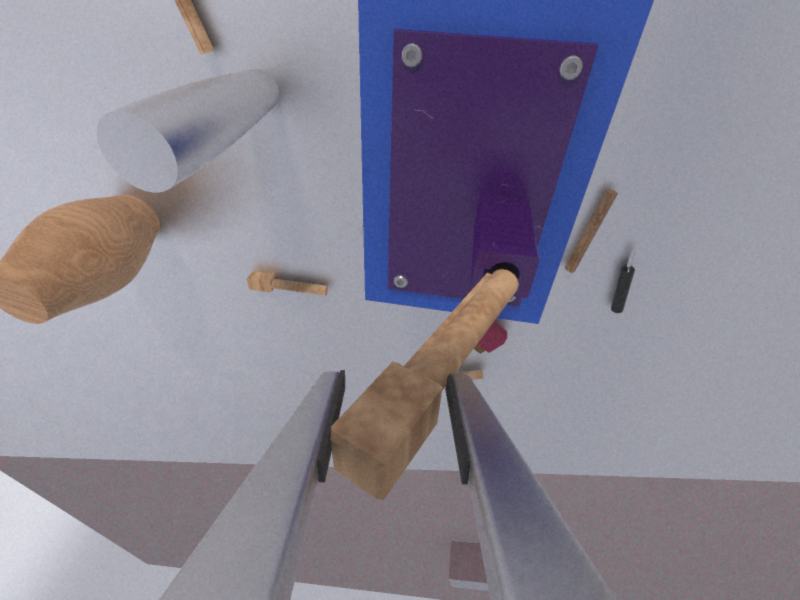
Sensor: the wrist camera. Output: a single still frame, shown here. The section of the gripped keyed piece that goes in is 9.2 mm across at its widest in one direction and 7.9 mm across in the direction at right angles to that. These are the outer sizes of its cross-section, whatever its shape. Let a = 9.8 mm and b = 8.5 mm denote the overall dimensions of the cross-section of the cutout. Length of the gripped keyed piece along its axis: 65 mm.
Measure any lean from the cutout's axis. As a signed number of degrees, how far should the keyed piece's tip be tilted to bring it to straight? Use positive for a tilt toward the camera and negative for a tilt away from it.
+7°
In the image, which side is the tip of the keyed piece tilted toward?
Right
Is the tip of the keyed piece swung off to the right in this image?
Yes.
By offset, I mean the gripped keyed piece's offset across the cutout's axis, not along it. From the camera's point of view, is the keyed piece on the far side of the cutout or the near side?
The far side
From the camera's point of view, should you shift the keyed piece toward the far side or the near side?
The near side
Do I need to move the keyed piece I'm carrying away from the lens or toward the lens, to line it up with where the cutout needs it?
I need to move it toward the lens.
